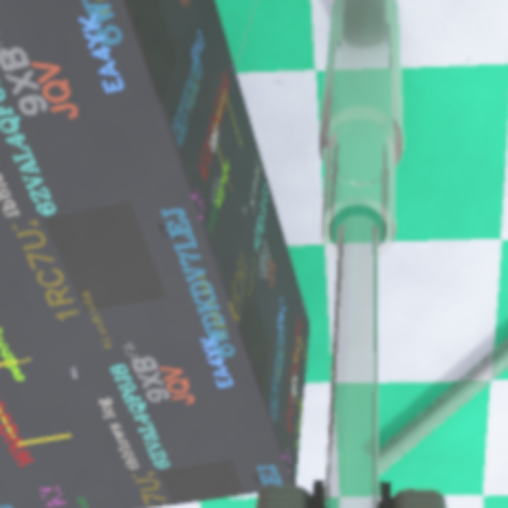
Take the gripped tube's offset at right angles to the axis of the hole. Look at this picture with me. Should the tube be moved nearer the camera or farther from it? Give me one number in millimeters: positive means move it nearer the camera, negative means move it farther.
-0.7 mm
